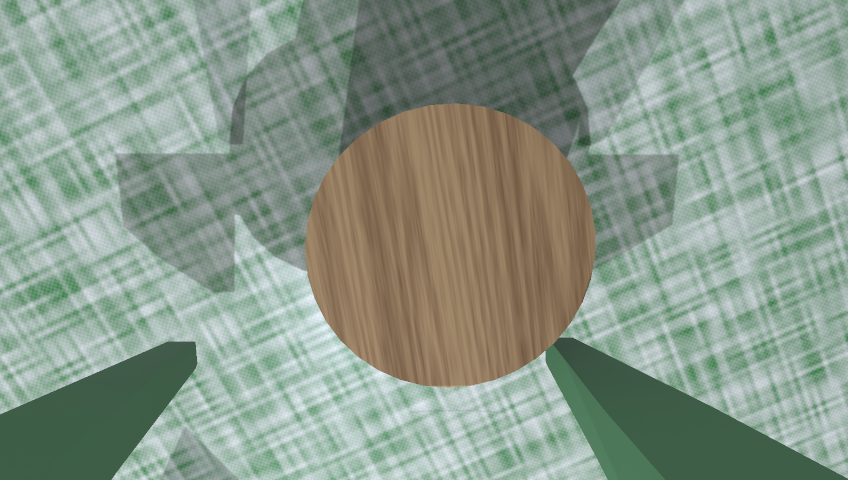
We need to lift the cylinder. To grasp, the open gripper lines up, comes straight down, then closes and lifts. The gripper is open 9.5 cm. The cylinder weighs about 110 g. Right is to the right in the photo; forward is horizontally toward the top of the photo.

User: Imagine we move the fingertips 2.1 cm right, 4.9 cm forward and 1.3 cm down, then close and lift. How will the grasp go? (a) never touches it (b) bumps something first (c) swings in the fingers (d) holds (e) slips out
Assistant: d

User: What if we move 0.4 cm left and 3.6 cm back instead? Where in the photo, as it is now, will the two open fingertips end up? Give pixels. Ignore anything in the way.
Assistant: (193, 471) and (527, 464)

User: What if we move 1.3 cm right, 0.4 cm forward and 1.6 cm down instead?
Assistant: (258, 317) and (574, 314)

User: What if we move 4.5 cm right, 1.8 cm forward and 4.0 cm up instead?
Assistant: (345, 346) and (819, 341)
